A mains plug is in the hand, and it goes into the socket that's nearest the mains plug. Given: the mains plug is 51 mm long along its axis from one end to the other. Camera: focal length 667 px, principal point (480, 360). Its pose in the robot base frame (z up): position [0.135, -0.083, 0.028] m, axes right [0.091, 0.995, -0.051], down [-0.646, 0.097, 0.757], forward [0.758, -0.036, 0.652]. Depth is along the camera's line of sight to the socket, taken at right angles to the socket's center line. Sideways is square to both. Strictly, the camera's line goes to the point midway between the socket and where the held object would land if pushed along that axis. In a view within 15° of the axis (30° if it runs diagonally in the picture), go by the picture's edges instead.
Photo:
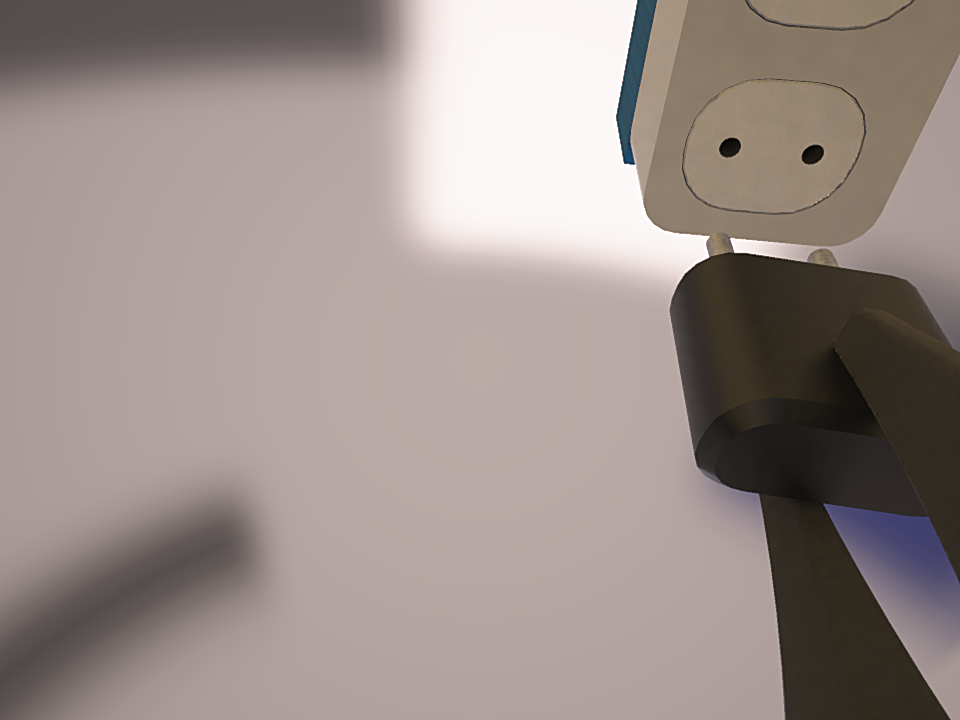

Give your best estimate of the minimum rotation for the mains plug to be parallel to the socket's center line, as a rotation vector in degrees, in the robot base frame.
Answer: [0, -4, 0]

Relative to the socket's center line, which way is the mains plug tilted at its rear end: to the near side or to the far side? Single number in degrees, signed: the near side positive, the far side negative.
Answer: -2.8

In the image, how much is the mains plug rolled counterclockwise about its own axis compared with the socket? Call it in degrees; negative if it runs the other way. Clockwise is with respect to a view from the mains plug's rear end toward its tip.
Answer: -4.3

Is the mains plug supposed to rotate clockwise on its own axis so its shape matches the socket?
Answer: no

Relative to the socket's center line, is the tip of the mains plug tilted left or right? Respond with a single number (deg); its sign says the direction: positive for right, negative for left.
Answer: 2.3

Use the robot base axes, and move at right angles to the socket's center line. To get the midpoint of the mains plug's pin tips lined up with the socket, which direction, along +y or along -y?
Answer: +y

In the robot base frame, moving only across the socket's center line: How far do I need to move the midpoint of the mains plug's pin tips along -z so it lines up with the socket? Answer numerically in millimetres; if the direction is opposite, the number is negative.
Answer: 1

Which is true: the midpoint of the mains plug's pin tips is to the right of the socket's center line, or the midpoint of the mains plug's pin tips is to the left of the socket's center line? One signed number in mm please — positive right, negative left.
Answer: -9

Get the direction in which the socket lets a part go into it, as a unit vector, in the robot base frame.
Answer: [1.00, 0.00, 0.00]
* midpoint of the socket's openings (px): (771, 151)
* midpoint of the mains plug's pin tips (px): (768, 248)
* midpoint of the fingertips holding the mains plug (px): (811, 397)
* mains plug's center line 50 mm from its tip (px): (851, 469)
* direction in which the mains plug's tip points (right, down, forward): [0.09, -0.69, 0.72]
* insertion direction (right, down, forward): [0.09, -0.65, 0.76]
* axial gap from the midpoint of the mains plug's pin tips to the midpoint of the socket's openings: 44 mm
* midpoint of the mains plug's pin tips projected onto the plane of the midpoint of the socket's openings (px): (724, 151)
